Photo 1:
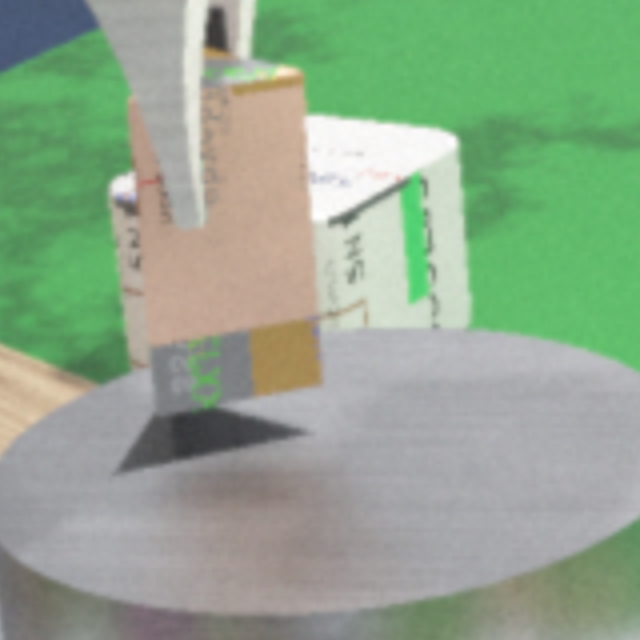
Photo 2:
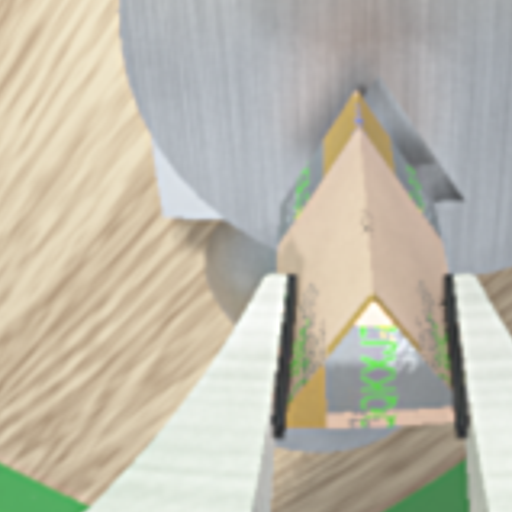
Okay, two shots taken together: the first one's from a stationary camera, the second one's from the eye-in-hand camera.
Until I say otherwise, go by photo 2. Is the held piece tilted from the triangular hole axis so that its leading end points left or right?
left

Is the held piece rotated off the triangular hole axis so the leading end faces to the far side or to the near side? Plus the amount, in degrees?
far side, 2.4 degrees

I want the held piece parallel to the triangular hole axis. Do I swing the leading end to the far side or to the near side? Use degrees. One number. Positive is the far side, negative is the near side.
-2.4

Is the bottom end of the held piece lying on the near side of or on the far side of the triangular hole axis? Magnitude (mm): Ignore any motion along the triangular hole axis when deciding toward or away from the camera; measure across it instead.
near side, 4.4 mm

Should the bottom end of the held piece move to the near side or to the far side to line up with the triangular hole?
far side

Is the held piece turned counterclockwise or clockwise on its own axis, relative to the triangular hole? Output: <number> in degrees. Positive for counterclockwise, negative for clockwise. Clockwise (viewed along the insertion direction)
0.0
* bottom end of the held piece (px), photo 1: [226, 381]
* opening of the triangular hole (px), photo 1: [198, 433]
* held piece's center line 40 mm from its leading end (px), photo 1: [206, 143]
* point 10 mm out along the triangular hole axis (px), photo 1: [191, 374]
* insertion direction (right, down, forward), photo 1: [0.11, 0.89, 0.45]
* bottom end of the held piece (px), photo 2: [357, 167]
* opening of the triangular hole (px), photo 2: [378, 163]
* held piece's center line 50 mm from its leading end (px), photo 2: [372, 380]
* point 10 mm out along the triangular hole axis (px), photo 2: [379, 196]
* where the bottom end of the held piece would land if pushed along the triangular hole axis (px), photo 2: [357, 144]
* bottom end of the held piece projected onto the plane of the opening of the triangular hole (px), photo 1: [230, 423]

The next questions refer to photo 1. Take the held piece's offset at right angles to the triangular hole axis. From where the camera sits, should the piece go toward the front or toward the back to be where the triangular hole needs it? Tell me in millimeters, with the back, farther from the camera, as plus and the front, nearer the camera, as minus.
-2.4 mm
